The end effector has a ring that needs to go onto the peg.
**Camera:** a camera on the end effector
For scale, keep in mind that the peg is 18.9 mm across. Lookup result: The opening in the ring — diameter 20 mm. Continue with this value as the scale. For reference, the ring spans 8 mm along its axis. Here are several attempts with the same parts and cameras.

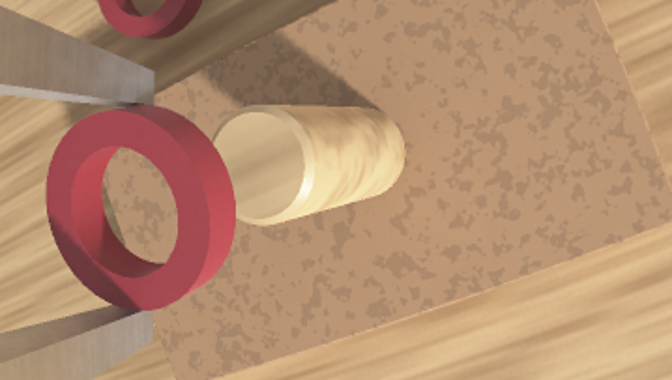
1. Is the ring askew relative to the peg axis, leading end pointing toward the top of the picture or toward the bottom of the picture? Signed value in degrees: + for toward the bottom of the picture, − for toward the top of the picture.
-6.7
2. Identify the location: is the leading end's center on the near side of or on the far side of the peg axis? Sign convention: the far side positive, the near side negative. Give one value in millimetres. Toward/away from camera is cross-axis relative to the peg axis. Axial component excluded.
15.6
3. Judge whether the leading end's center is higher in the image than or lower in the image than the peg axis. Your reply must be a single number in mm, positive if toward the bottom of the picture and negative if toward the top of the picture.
3.1
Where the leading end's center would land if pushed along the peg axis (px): x=175, y=197

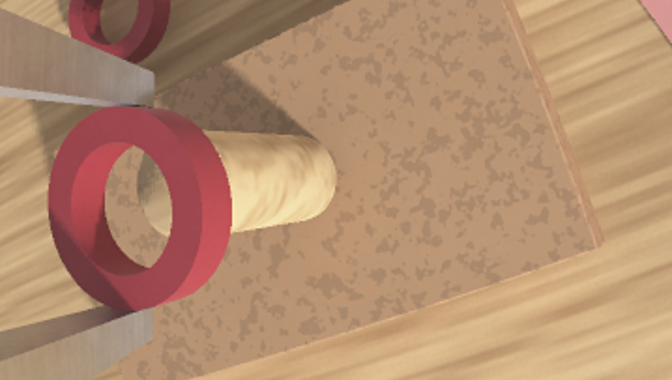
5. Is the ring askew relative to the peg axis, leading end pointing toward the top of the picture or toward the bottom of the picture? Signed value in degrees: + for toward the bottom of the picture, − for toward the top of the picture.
-1.4
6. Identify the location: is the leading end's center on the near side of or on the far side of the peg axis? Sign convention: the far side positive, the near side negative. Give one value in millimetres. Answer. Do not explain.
-2.4
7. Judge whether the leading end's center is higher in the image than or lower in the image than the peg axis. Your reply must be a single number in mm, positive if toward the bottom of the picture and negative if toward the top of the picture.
3.0
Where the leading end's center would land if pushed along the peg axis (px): x=189, y=201

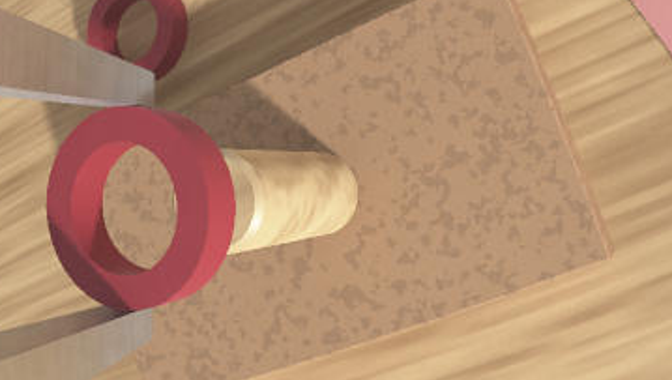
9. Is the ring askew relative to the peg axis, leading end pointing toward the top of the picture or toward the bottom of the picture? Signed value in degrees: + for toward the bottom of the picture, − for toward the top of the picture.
0.0
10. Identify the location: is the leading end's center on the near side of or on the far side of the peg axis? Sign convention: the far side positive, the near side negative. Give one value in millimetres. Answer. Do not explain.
0.3
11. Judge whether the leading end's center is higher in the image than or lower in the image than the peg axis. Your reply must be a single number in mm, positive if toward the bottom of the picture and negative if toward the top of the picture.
-0.2
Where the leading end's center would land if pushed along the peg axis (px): x=211, y=201
